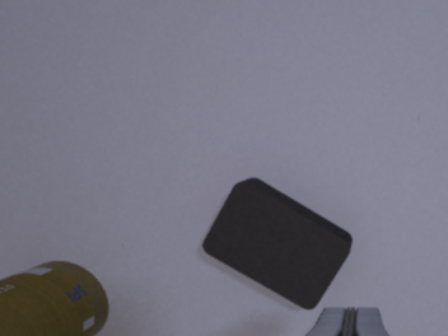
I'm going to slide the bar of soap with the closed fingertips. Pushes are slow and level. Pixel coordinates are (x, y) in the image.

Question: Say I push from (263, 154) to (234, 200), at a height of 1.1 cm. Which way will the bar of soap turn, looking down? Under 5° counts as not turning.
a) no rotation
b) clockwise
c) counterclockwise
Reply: c

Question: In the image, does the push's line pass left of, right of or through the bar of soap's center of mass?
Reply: Left of it

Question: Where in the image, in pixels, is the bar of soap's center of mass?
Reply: (280, 242)

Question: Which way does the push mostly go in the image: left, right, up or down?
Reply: down
